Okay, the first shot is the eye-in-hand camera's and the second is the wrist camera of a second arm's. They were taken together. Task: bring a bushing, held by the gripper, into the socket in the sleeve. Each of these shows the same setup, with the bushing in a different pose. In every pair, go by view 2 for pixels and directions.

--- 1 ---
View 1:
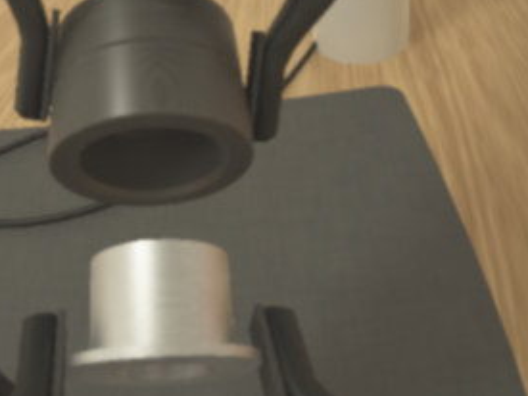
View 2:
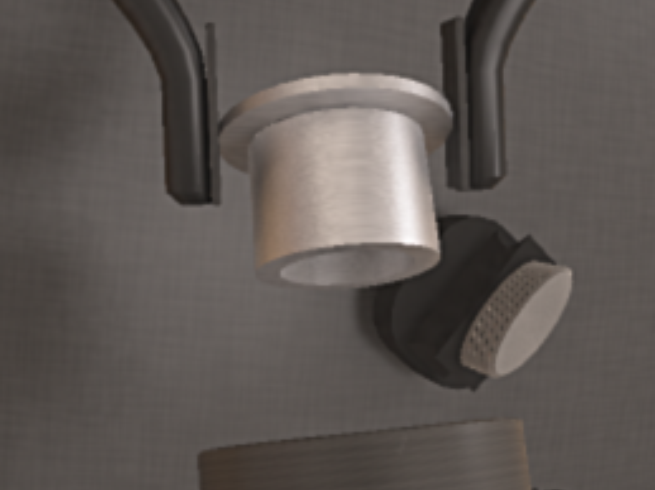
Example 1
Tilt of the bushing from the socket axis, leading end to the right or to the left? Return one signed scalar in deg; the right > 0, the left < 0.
-1

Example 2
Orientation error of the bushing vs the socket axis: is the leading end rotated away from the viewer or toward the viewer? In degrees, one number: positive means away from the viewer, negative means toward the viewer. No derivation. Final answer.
1

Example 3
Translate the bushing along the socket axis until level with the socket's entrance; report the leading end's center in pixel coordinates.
[365, 438]

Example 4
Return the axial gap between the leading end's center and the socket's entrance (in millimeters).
24.5 mm

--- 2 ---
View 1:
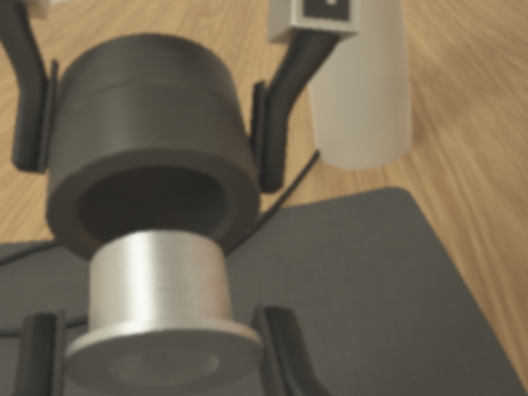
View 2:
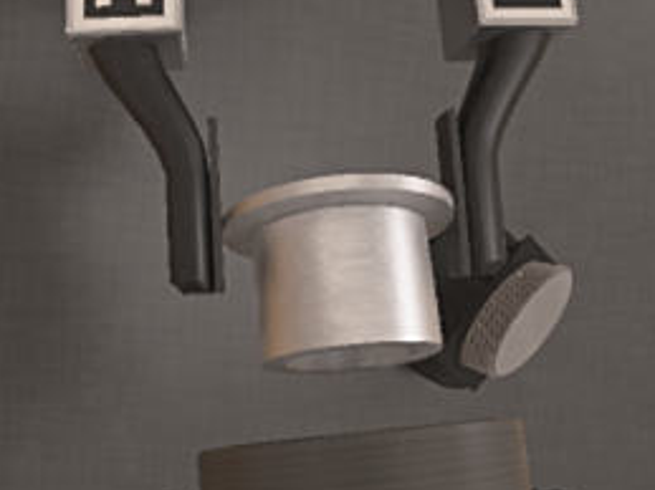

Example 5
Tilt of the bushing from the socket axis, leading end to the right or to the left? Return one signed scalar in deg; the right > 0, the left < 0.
0

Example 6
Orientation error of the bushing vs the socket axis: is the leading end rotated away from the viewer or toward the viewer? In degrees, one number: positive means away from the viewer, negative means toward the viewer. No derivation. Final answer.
0

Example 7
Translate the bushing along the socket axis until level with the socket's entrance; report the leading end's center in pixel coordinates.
[359, 441]

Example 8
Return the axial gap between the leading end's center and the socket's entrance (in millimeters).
12.2 mm

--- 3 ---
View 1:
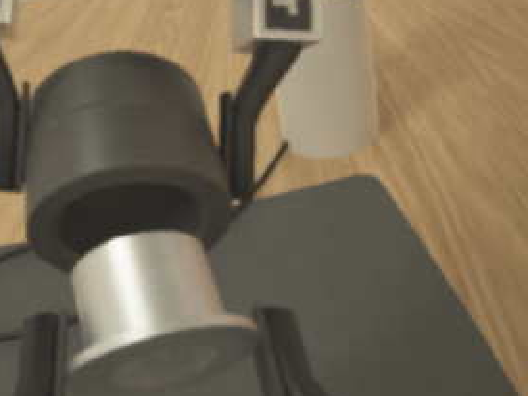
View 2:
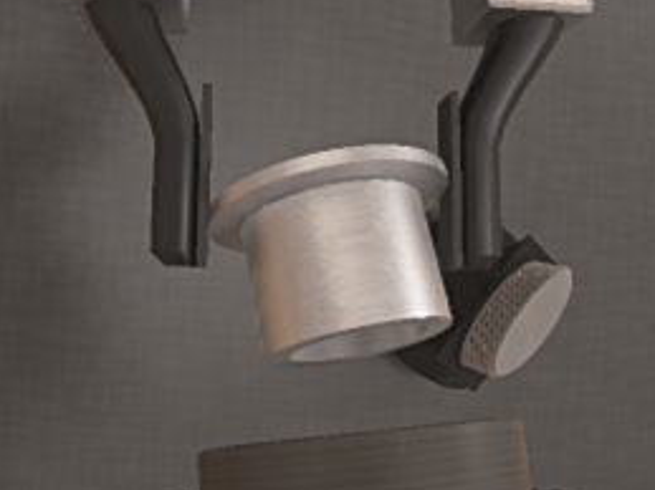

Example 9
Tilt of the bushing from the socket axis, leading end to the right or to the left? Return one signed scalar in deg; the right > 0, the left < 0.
6

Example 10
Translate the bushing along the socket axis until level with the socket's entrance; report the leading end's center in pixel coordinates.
[368, 438]

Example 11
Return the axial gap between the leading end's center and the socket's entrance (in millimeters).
13.2 mm

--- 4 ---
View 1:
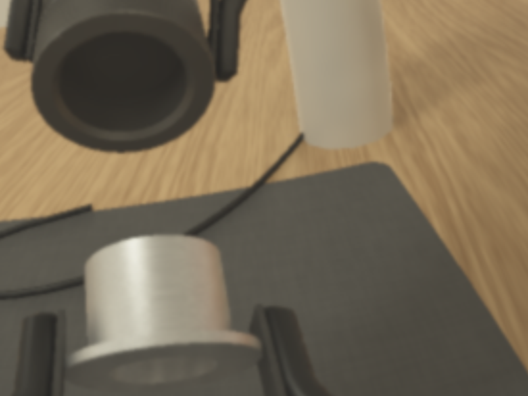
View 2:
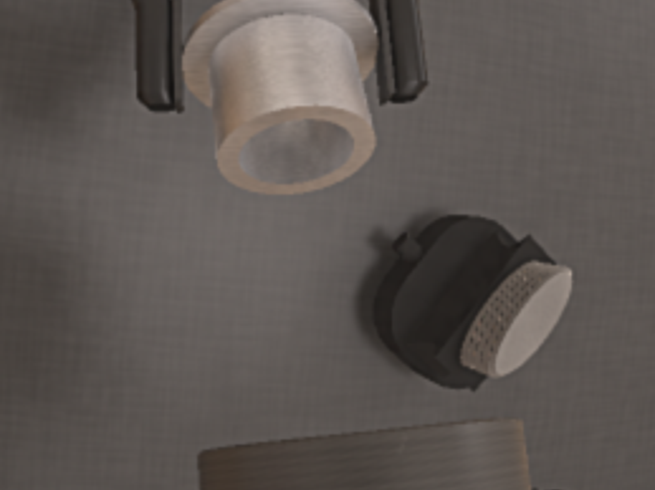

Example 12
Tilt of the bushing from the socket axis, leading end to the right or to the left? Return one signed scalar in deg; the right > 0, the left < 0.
4

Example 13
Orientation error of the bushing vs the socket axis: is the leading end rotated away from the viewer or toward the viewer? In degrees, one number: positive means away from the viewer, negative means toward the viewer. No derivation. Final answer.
-9

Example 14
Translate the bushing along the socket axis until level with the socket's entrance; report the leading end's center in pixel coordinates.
[323, 446]

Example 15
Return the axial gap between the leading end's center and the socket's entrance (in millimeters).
47.8 mm
